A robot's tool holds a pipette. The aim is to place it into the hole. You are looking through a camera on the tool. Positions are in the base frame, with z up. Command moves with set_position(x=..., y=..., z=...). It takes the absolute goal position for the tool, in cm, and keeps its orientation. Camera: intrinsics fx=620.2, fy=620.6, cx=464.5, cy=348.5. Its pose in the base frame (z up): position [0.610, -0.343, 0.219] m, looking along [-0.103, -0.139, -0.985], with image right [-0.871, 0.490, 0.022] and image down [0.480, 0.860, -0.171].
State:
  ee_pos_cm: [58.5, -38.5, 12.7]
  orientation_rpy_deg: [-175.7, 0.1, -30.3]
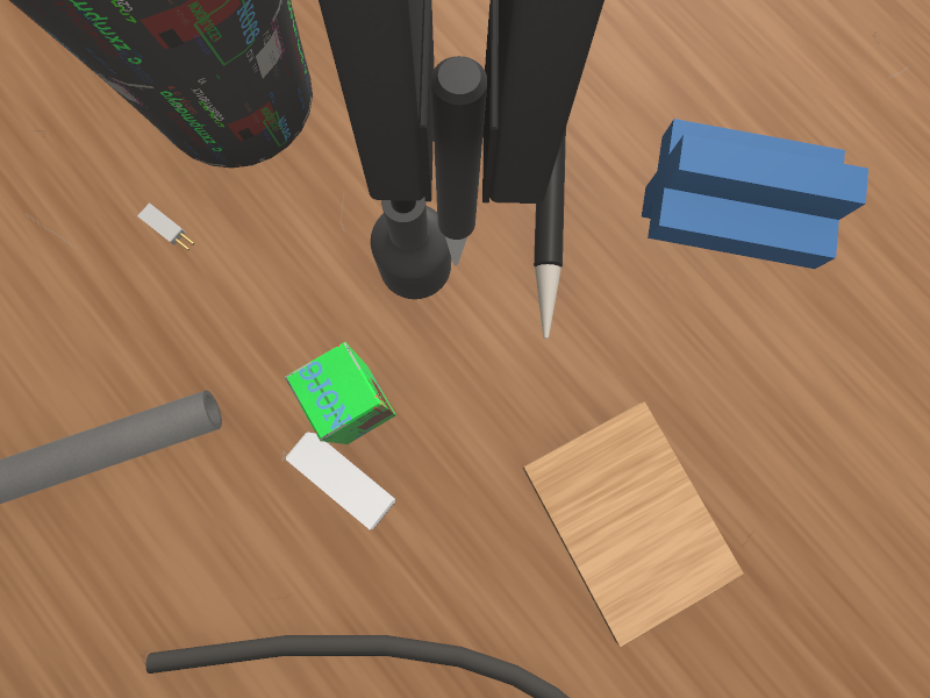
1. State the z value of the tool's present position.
12.7

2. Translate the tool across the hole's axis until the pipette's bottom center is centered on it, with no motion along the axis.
set_position(x=58.8, y=-40.8, z=12.7)
